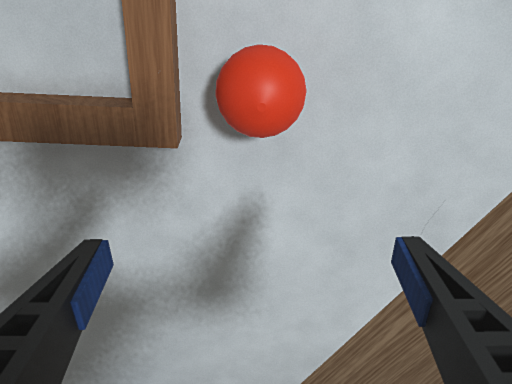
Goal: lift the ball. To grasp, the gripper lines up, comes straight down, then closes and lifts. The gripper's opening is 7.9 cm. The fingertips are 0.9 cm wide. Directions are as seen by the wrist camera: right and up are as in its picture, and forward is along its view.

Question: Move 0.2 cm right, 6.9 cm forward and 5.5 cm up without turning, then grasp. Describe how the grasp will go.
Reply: It slips out of the fingers as they lift.
